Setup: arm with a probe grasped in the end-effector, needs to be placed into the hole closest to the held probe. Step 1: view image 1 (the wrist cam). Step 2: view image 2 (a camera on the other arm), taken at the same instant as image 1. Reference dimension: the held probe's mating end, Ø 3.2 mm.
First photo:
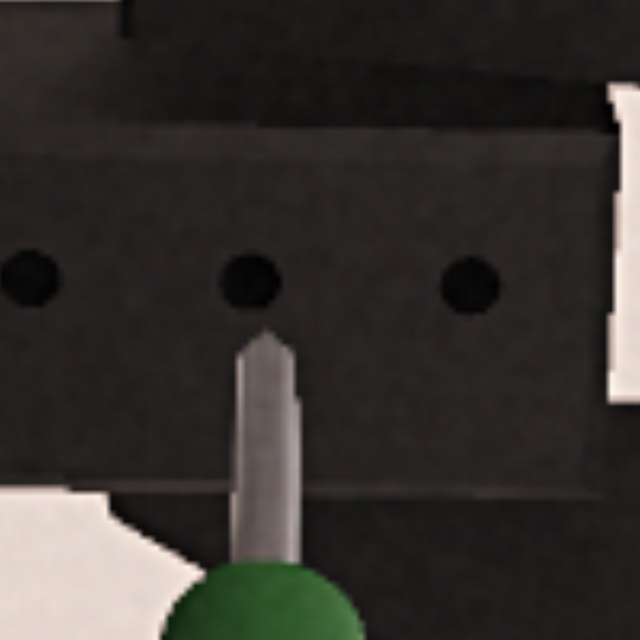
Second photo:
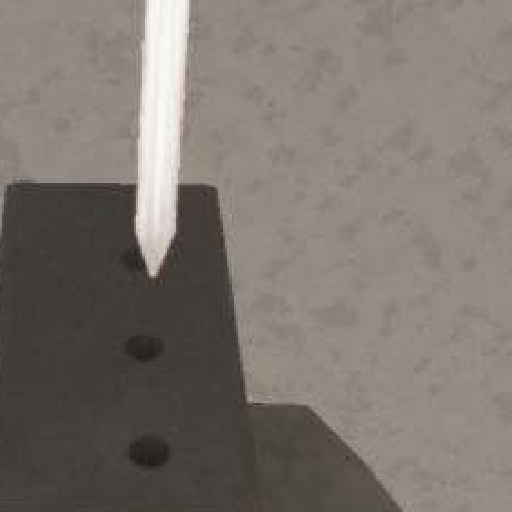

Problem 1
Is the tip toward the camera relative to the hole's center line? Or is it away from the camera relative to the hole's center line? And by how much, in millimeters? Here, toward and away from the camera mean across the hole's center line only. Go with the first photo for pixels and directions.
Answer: 0 mm
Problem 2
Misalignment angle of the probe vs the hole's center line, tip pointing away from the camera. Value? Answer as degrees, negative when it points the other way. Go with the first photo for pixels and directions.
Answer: 0
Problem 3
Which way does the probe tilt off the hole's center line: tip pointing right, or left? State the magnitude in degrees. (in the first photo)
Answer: 0 degrees
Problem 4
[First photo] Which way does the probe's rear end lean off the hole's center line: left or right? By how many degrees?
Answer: 0 degrees
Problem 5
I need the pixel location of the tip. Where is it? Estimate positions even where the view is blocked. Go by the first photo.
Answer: (266, 335)
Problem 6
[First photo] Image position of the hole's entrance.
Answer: (250, 282)
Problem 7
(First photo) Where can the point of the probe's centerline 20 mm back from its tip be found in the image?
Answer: (264, 477)
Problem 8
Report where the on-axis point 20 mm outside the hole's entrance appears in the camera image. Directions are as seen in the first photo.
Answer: (246, 413)
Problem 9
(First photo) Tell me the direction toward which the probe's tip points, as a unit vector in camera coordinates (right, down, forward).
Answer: [-0.04, -0.34, 0.94]
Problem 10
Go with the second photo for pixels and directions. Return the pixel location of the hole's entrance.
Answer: (143, 347)
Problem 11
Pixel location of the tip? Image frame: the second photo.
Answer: (152, 274)
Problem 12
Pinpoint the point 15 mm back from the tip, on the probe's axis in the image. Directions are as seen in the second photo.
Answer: (160, 127)
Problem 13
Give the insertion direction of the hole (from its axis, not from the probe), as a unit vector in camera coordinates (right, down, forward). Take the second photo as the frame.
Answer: [-0.06, 0.84, 0.55]
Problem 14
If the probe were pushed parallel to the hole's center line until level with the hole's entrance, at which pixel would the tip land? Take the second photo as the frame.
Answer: (148, 355)
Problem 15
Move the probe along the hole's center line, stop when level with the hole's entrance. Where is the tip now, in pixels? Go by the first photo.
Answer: (267, 276)
